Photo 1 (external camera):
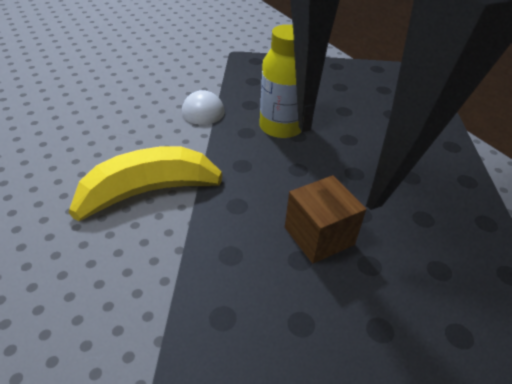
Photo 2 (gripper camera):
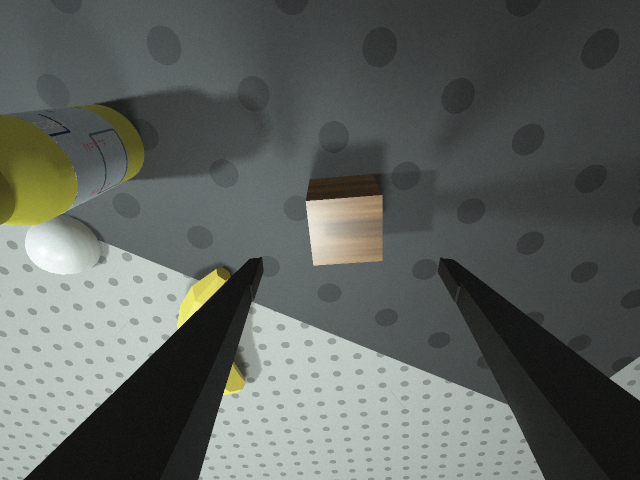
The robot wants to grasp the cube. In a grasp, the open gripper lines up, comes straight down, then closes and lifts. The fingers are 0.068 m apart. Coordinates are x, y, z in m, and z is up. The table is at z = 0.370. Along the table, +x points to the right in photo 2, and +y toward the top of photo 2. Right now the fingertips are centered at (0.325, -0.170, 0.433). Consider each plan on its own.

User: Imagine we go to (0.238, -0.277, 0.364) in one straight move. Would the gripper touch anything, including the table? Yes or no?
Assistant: Yes

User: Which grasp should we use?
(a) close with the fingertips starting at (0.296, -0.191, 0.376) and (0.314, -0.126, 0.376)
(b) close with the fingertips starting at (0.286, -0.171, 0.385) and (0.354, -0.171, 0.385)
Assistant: (b)

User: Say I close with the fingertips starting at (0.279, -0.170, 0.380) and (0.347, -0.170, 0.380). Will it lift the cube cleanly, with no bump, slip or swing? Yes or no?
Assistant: Yes

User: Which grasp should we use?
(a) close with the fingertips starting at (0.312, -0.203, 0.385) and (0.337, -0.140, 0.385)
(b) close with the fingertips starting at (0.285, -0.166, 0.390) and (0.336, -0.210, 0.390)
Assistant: (a)

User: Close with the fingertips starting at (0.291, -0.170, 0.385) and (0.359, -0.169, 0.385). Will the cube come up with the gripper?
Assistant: Yes
